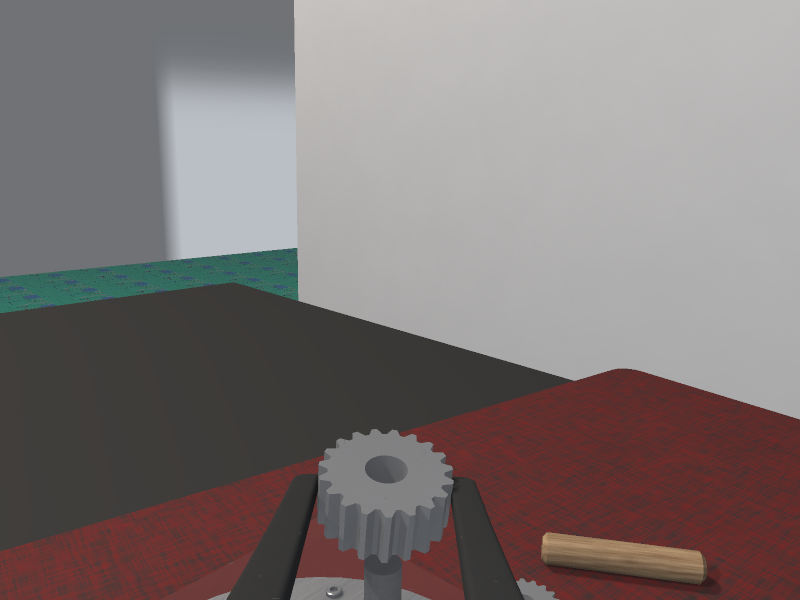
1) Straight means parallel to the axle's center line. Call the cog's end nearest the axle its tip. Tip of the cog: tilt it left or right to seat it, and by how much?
Right by 3°
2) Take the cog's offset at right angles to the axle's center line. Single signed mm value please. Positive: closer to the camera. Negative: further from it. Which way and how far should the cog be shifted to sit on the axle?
1.8
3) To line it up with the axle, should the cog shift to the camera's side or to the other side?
the camera's side
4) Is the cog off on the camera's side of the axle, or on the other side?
the other side
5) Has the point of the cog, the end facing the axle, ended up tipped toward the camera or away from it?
Away from it
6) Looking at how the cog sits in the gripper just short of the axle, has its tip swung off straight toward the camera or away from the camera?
Its tip has swung 11° away from the camera.
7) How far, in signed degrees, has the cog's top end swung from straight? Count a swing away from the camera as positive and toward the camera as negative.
-11°
